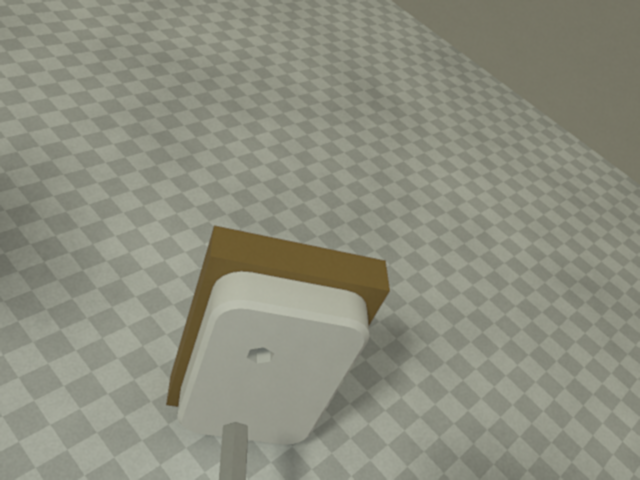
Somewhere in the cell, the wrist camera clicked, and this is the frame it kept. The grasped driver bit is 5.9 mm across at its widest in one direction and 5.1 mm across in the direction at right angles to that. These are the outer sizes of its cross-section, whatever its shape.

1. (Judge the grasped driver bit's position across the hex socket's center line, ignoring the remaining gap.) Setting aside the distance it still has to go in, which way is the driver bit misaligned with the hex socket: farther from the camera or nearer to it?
Farther
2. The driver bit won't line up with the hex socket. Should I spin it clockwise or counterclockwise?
Spin it 15° clockwise.
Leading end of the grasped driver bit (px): [235, 427]
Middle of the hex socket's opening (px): [260, 355]
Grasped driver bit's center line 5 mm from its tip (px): [234, 450]
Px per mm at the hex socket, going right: 4.4
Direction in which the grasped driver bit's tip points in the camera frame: [-0.03, -0.71, 0.71]
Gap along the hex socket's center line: 18 mm
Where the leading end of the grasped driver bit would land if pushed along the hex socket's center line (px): [240, 357]
